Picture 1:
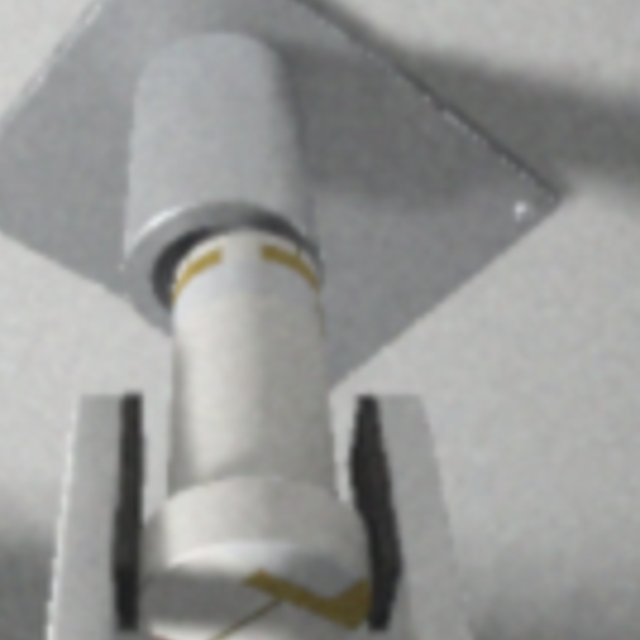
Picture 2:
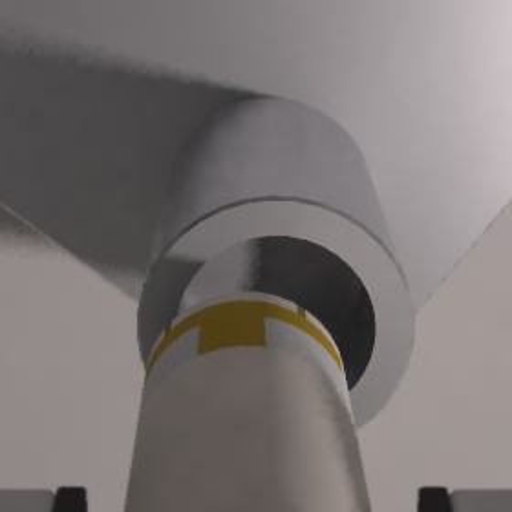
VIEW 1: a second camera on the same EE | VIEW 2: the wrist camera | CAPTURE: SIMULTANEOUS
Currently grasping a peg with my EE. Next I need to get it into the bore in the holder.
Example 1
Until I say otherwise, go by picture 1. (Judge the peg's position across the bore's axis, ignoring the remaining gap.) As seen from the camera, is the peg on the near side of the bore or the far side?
near

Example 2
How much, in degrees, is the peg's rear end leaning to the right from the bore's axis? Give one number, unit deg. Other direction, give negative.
-1

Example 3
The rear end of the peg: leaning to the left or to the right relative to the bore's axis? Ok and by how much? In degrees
left, 1°

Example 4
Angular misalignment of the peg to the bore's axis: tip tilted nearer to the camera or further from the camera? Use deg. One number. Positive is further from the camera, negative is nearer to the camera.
1

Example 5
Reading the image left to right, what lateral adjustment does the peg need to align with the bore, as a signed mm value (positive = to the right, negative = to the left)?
-3.4 mm

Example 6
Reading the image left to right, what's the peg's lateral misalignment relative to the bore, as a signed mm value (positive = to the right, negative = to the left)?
+3.4 mm
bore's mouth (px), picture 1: (222,279)
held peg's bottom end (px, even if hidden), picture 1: (247,281)
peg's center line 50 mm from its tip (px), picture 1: (253,585)
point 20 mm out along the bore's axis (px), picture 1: (225,382)
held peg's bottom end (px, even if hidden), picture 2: (244,378)
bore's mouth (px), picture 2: (275,330)
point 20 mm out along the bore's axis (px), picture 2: (280,425)
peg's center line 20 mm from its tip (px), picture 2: (246,489)
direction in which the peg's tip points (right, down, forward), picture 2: [-0.02, -0.22, 0.98]
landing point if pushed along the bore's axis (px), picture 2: (245,360)
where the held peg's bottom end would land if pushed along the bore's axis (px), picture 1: (246,262)

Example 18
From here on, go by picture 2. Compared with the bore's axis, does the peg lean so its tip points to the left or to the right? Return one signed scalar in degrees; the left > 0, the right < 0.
1
